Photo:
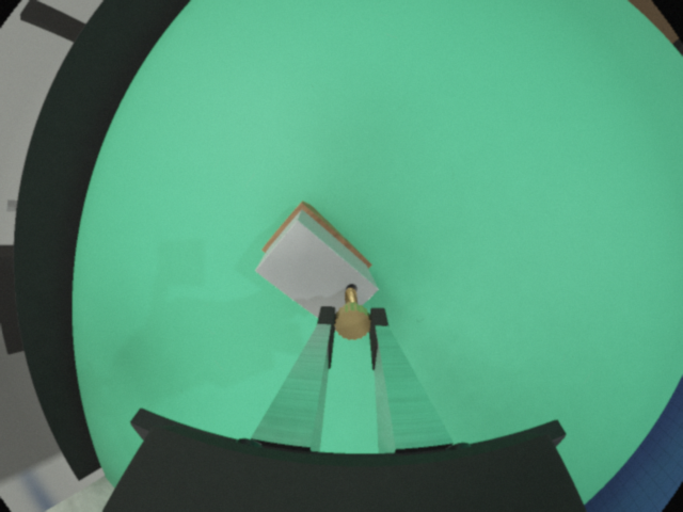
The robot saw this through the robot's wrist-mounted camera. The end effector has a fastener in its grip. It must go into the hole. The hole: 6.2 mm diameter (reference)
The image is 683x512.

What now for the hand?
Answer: Swing the fastener's back end 5° to the right, pivoting on its leading end. Move the fastener 0.9 mm to the right. Then slide it straight in.
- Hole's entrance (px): (351, 289)
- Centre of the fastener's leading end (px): (350, 293)
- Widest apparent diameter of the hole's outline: 12 px
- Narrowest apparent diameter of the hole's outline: 11 px
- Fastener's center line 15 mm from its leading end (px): (351, 308)
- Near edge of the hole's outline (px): (349, 284)
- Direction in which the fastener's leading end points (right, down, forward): [0.02, -0.34, 0.94]
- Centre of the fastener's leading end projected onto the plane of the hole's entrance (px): (349, 290)
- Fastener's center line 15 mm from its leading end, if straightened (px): (354, 308)
